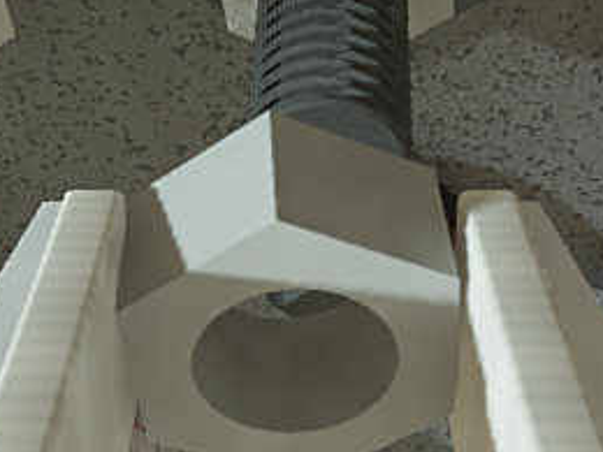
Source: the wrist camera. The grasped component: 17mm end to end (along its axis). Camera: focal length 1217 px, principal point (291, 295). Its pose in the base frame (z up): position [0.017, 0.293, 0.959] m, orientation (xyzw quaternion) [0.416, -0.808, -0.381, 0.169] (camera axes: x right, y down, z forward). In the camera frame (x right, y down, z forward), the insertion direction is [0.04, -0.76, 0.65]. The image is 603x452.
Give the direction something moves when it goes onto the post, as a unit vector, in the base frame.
[0.00, 0.00, -1.00]
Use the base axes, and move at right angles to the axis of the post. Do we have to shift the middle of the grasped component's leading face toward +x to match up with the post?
No
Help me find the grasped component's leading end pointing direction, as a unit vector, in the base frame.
[-0.03, 0.14, -0.99]
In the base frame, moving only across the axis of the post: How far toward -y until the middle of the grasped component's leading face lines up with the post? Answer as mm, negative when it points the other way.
3.3
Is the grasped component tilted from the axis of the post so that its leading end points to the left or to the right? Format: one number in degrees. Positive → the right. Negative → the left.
-5
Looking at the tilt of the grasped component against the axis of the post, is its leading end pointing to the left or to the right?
Left
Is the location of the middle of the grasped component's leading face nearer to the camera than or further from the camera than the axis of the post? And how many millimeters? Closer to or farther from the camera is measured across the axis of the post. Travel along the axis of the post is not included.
Further, 0.3 mm
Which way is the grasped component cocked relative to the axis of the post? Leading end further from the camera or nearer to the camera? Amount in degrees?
Further, 6°
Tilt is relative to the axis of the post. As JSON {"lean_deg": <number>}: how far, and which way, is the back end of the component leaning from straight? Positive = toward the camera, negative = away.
{"lean_deg": 6}
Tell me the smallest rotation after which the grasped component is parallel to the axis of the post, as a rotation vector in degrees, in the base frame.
[-8, -2, 0]
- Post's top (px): (326, 166)
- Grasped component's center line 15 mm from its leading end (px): (294, 350)
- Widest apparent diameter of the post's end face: 158 px
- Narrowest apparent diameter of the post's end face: 115 px
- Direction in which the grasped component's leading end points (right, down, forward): [-0.05, -0.68, 0.73]
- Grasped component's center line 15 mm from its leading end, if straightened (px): (280, 361)
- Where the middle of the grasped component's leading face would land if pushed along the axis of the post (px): (292, 167)
